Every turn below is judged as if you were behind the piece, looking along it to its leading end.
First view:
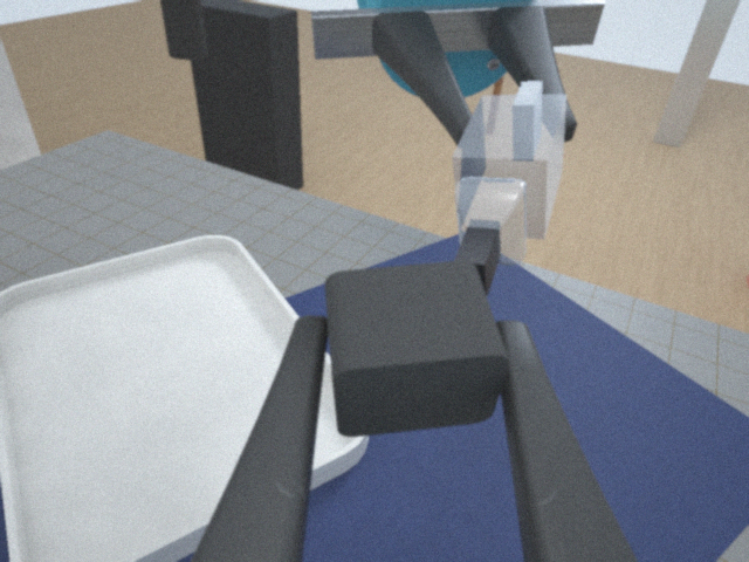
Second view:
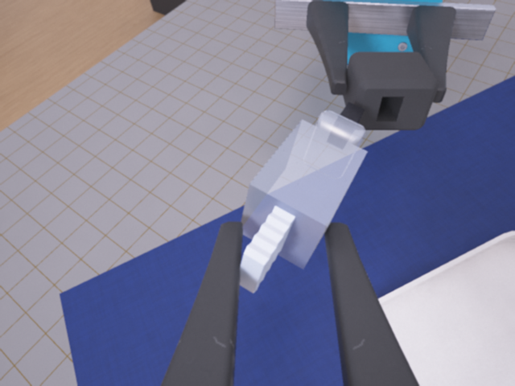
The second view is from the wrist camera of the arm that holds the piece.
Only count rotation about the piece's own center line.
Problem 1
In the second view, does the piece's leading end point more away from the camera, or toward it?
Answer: away
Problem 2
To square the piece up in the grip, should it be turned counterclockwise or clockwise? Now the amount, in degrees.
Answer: 11° counterclockwise
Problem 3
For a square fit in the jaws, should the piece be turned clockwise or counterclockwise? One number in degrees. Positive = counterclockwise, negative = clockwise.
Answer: 11
